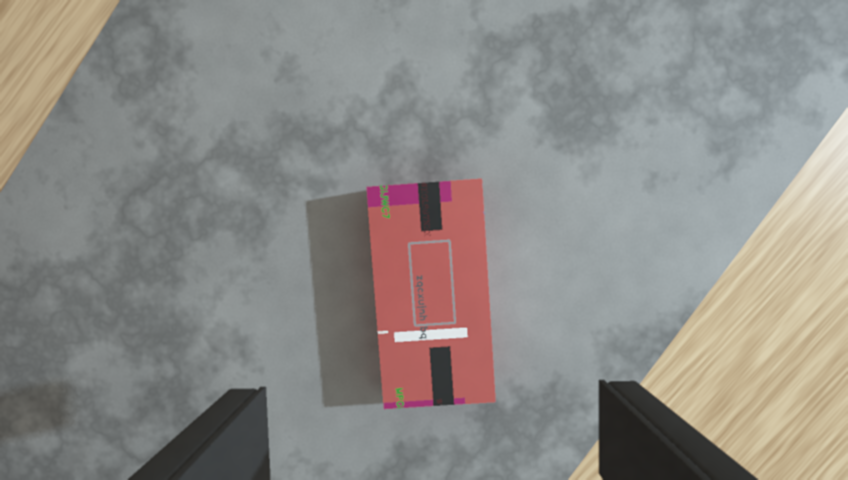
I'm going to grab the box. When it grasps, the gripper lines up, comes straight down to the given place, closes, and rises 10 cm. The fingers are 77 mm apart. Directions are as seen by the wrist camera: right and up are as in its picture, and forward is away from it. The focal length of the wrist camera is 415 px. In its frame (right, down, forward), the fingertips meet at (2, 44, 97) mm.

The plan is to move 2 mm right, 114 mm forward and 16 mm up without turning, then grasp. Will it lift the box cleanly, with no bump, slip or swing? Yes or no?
Yes
